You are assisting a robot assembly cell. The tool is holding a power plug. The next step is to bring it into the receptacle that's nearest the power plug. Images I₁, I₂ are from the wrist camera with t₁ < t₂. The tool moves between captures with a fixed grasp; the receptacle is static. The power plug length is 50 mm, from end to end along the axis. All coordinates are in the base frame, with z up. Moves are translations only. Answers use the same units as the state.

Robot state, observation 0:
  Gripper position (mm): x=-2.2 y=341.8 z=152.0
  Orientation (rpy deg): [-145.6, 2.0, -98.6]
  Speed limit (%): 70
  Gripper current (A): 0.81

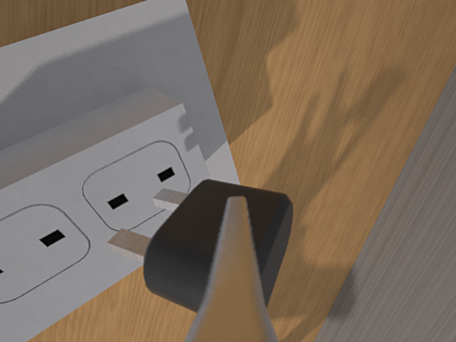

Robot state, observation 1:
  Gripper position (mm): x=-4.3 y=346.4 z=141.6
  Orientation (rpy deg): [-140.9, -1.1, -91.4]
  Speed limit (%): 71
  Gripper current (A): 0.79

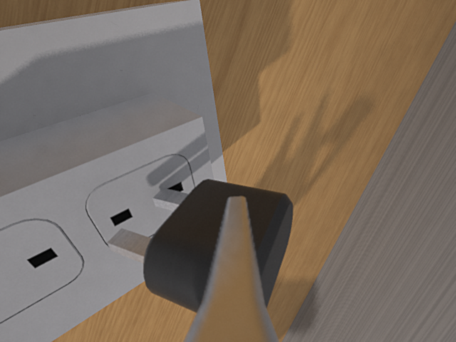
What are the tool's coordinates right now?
x=-4.3 y=346.4 z=141.6
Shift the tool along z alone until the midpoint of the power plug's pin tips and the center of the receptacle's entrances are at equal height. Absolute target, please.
x=-4.3 y=346.4 z=135.0
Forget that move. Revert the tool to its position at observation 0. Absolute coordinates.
x=-2.2 y=341.8 z=152.0
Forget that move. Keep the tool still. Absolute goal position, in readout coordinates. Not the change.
x=-4.3 y=346.4 z=141.6
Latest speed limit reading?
71%
